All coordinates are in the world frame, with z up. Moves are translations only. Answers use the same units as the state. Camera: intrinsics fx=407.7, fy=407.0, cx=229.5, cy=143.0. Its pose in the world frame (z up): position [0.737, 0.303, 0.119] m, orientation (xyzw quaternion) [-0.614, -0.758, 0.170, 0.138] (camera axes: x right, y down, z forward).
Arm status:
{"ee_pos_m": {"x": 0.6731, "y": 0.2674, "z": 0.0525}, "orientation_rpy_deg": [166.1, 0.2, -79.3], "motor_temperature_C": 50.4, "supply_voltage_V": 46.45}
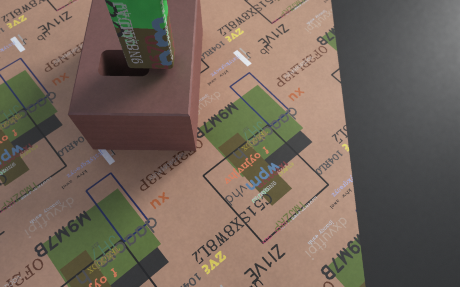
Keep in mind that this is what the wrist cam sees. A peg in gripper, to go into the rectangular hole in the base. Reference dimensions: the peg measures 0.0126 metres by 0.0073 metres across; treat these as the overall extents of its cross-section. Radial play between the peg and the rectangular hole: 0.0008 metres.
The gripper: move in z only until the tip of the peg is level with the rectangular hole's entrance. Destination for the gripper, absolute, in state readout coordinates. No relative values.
{"x": 0.6731, "y": 0.2674, "z": 0.0508}
